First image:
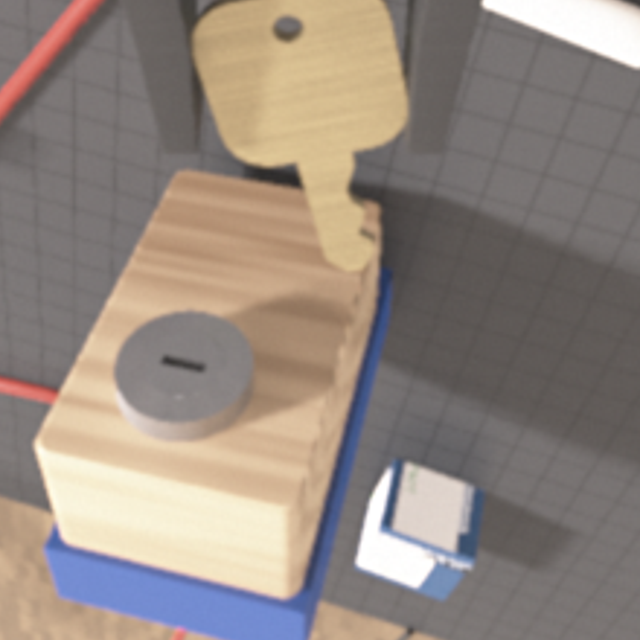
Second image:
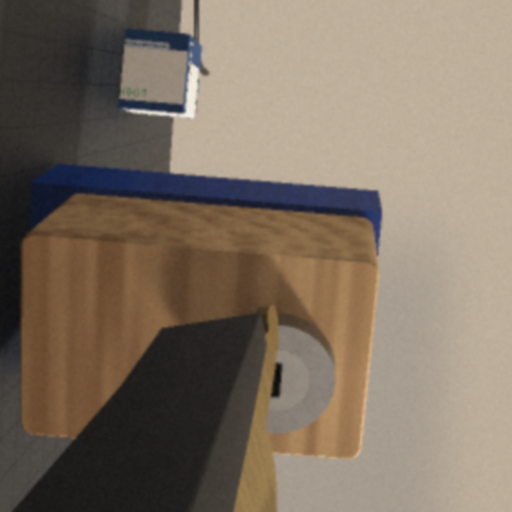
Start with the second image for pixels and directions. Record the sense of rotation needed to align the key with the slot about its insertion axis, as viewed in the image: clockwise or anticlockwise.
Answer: clockwise

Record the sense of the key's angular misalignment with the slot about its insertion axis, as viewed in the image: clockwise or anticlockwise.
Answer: anticlockwise

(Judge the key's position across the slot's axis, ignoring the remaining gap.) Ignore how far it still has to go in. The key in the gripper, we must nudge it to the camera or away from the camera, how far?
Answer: Away from the camera, 29.4 mm.

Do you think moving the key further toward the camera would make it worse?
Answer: Yes

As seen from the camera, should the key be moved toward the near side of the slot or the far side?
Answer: far

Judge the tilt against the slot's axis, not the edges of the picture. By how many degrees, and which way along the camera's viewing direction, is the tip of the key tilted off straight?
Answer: 14° toward the camera
